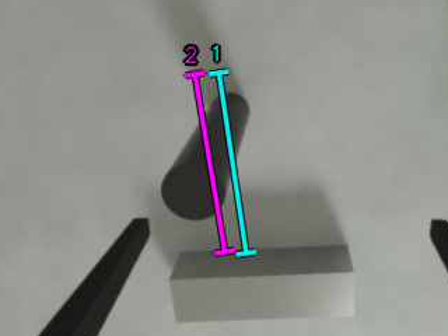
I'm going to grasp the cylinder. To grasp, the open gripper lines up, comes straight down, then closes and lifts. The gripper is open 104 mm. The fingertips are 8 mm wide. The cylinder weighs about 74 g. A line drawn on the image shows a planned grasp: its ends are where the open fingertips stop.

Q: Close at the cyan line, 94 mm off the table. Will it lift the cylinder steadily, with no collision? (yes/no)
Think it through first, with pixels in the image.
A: Open fingertips: (219, 72) and (246, 253)
Way in: clear.
The fingers overlap it by 21 mm from their tips.
They meet a corner or a slope.
That's too steep for friction to hold.
Answer: no
